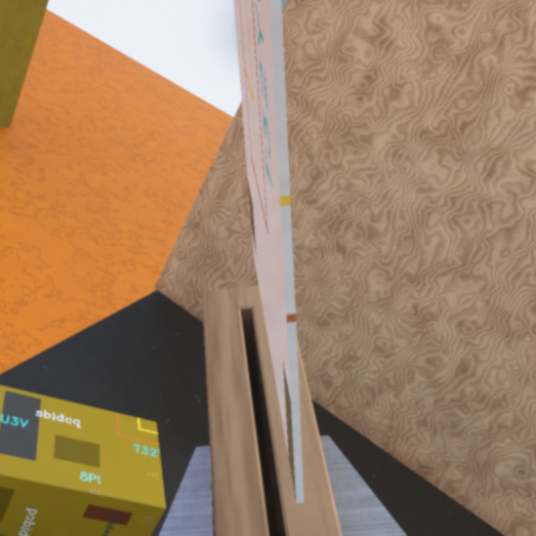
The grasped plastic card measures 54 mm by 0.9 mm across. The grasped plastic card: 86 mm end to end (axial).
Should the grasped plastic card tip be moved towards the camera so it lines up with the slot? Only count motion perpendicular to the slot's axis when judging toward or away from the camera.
yes
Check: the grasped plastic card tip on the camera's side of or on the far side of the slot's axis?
far side
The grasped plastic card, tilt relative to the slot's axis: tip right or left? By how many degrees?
0 deg
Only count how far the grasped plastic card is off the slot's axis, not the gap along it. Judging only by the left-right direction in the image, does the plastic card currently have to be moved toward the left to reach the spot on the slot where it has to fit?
Yes
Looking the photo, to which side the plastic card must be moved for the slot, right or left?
Left
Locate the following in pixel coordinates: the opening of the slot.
[260, 412]
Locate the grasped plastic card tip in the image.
[273, 354]
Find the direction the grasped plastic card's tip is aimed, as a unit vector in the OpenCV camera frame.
[0.14, 0.84, 0.53]
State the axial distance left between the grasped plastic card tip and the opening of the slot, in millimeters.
10.3 mm
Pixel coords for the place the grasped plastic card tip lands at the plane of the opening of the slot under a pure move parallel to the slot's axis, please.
[277, 404]
